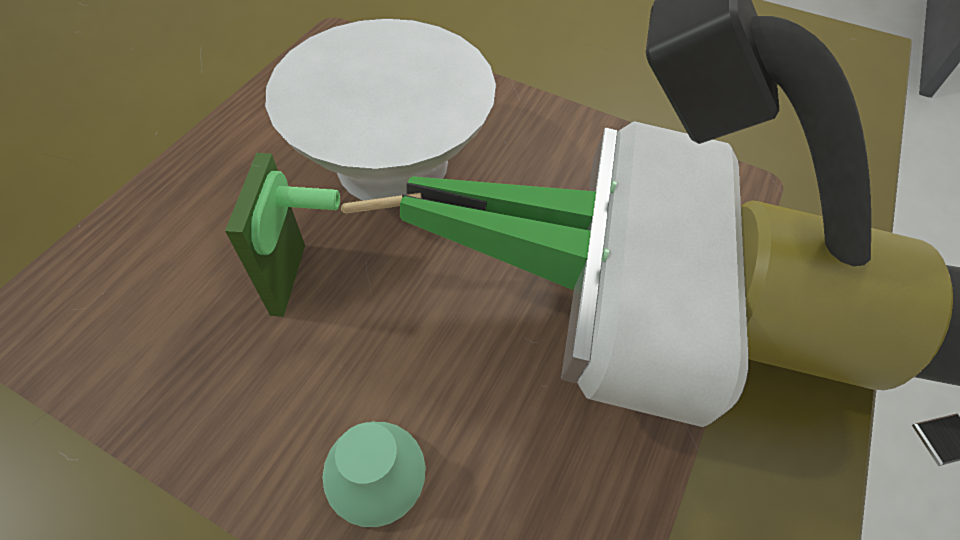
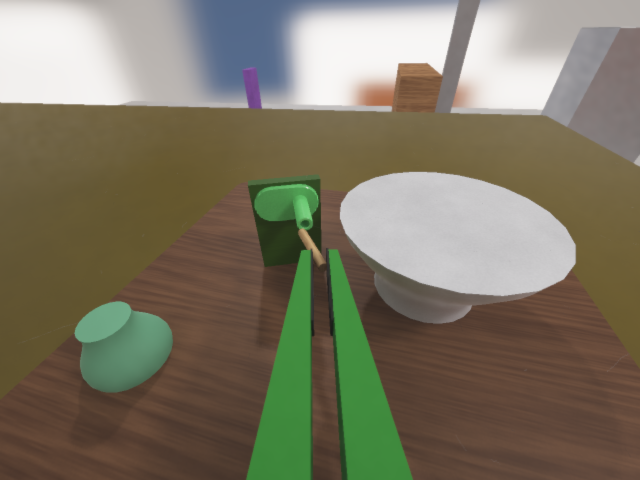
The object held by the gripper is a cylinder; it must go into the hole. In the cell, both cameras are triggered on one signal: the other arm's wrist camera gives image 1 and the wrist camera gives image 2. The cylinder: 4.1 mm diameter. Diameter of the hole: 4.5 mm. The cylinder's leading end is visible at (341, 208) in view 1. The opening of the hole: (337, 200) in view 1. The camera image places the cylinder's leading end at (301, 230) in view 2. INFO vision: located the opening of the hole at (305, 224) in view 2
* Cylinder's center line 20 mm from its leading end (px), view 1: (390, 202)
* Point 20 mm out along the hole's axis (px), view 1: (387, 203)
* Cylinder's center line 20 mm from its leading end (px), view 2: (313, 251)
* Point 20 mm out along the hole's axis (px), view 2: (310, 249)
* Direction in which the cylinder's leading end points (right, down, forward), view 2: [-0.32, -0.50, 0.81]
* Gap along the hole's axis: 1.5 mm
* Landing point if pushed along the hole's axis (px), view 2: (300, 229)
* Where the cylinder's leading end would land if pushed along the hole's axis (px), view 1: (337, 208)
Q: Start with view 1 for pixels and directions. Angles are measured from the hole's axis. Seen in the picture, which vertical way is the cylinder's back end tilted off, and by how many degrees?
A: Up, 12°
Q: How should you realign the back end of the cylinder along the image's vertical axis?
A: Tilt it down
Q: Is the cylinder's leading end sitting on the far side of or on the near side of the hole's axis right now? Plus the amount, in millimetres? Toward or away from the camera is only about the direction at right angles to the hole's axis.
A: 0.5 mm to the far side
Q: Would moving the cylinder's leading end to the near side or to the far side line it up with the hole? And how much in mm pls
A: 0.5 mm to the near side
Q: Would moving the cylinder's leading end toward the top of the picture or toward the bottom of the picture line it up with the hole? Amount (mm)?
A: 3.4 mm up
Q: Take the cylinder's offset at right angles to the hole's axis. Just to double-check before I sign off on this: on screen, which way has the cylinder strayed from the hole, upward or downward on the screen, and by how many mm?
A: Downward, 3.4 mm
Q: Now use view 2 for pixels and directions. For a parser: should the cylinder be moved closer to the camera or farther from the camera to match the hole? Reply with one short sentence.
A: It should be moved closer to the camera.
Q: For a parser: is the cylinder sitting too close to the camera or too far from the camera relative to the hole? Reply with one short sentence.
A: It is too far from the camera.
